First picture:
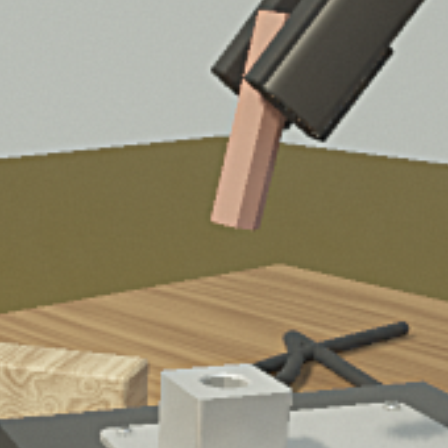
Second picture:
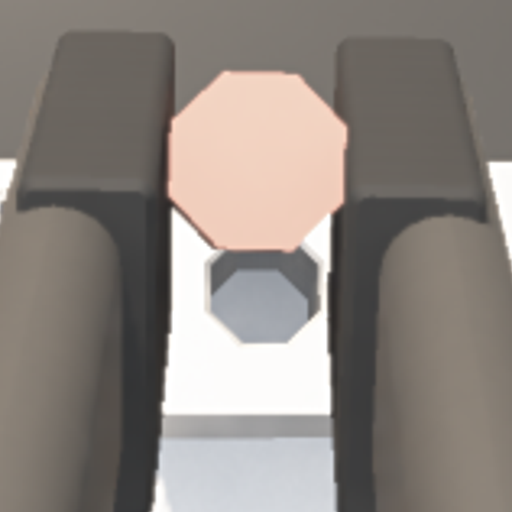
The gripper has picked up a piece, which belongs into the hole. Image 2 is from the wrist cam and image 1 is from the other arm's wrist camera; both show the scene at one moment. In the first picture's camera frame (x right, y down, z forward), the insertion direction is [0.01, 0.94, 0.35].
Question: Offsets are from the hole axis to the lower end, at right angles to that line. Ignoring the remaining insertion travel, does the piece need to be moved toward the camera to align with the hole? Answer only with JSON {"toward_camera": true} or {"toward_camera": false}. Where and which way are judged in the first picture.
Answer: {"toward_camera": false}
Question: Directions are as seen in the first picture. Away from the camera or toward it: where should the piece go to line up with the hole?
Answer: Away from it
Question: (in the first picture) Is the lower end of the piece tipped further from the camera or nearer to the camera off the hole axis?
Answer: Nearer
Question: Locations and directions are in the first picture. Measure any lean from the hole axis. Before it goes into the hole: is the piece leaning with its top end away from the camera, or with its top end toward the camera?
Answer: away
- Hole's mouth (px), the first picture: (225, 380)
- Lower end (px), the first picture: (235, 224)
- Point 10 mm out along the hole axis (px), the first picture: (227, 338)
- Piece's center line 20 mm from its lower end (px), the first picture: (256, 131)
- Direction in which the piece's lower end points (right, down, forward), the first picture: [-0.17, 0.94, 0.30]
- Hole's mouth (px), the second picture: (265, 286)
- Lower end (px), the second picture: (239, 186)
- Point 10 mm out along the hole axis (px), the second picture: (269, 267)
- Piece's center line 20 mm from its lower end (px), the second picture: (246, 176)
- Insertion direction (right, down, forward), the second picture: [-0.03, 0.33, 0.94]
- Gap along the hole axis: 36 mm
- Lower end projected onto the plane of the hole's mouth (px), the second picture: (229, 271)
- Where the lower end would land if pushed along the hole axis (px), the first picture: (225, 385)
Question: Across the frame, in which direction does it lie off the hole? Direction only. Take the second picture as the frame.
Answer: left
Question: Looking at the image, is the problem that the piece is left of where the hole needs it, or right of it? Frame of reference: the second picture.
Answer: It's left of it.
